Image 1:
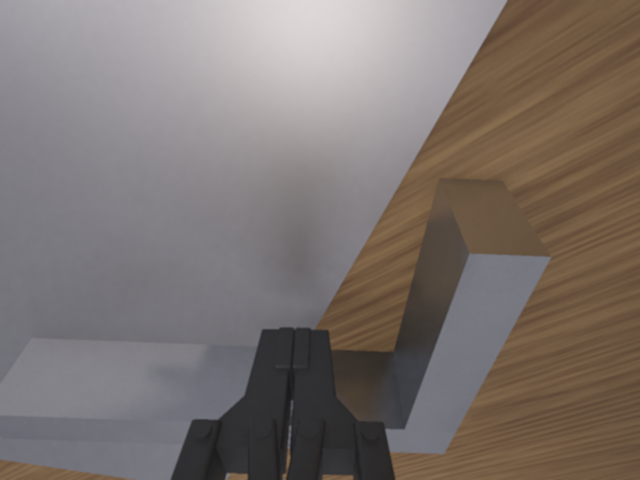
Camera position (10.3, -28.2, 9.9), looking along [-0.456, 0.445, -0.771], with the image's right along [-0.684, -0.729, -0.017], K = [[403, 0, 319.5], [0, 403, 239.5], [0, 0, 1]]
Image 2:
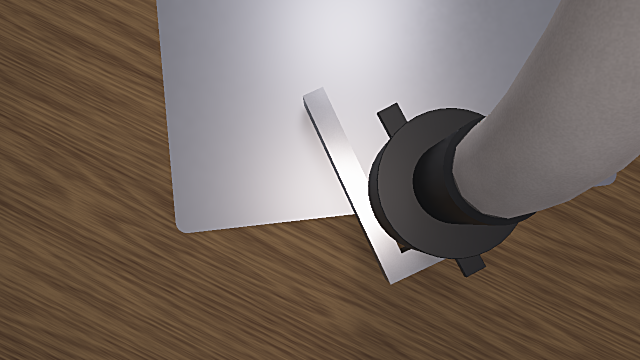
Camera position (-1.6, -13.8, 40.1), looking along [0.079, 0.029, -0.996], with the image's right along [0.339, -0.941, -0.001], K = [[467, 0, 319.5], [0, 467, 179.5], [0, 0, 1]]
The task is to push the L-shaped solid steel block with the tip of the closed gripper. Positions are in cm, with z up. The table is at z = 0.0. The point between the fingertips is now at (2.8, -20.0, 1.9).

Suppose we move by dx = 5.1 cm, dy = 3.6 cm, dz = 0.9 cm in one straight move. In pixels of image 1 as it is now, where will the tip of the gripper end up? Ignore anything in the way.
(82, 342)

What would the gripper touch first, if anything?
Nothing

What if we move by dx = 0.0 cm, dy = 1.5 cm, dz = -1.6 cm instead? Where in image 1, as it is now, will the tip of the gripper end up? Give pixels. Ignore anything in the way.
(271, 324)

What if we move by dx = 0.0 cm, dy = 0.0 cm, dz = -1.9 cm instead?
(299, 301)
